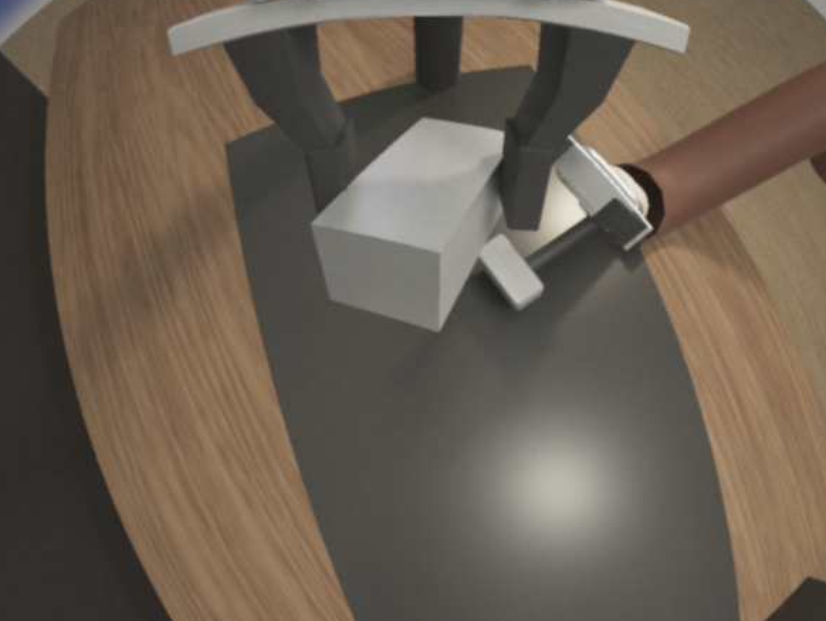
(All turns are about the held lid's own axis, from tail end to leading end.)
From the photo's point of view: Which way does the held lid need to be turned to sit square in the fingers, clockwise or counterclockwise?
counterclockwise

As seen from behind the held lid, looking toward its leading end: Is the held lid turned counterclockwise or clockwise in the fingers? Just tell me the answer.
clockwise

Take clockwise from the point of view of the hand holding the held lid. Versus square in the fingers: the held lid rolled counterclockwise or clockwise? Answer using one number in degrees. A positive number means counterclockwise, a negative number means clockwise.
-22.5

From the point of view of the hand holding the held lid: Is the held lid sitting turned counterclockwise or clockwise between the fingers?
clockwise
